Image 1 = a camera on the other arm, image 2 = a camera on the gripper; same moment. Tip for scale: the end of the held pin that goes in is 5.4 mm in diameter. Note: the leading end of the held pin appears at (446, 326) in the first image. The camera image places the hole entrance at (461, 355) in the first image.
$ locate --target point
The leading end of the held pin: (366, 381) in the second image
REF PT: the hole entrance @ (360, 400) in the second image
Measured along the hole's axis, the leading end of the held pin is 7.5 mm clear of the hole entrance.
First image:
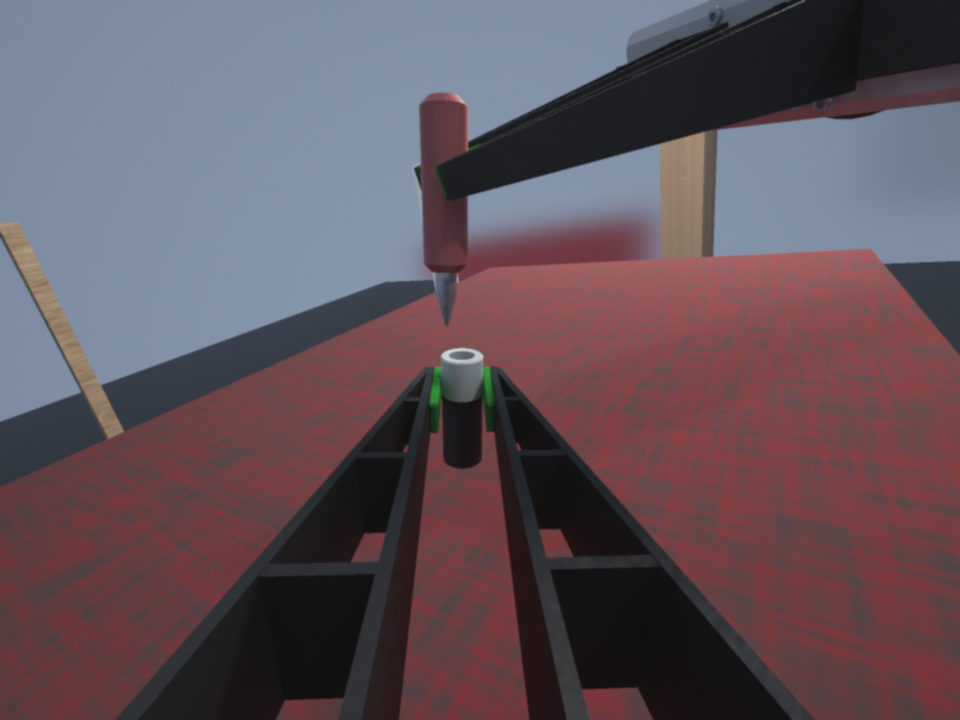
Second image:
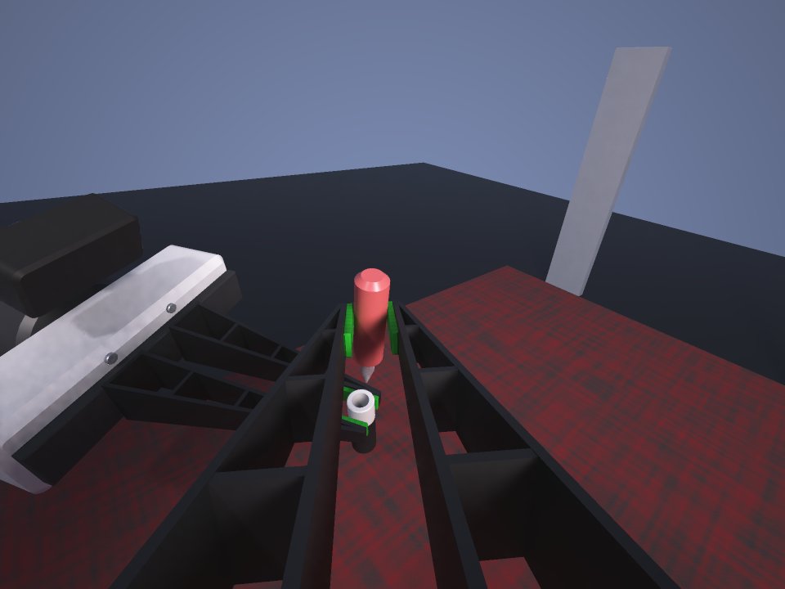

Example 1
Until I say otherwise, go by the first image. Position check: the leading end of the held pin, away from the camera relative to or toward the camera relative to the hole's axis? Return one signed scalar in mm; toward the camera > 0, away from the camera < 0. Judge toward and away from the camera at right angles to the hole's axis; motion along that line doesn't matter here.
-1.6
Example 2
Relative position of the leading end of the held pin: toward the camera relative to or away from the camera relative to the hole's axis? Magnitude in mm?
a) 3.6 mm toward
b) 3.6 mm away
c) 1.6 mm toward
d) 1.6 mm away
d
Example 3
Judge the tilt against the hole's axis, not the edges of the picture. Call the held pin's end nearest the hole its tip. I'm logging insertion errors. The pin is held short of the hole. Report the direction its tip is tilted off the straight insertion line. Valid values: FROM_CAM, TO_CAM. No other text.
TO_CAM
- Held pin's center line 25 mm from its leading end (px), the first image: (445, 227)
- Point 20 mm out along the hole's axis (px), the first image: (461, 280)
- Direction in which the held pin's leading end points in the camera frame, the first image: [-0.01, 0.96, 0.29]
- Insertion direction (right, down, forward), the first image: [-0.01, 0.93, 0.37]
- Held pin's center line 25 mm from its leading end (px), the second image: (368, 338)
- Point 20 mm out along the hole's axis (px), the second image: (357, 367)
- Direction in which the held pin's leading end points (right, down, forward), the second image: [-0.08, 0.77, 0.64]
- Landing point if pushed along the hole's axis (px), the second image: (367, 393)
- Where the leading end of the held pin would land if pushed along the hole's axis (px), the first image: (447, 353)
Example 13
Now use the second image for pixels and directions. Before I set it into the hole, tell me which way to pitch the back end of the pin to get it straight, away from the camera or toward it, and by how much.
Away from the camera by 2°
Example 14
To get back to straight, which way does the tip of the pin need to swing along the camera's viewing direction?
Toward the camera
